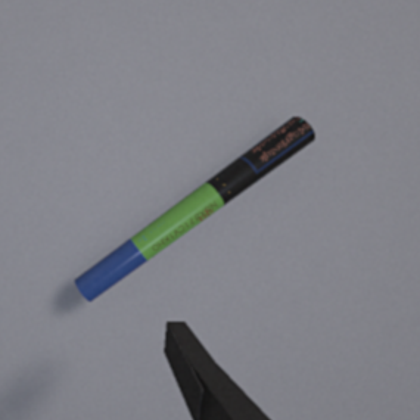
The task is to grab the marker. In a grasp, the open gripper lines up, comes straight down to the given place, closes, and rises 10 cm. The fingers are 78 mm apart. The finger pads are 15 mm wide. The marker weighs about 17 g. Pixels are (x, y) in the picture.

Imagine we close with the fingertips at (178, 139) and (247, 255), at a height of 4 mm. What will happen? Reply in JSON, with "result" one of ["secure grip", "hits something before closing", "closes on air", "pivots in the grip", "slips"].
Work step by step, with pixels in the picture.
Way in: clear.
The fingers overlap it by 12 mm from their tips.
Width at the pads: 15 mm
Once gripped, the pads press on it head-on.
Weight: about 17 g
Center of mass: (183, 216), 19 mm horizontally from the middle of where it's gripped
The pads can hold that.
Answer: {"result": "secure grip"}
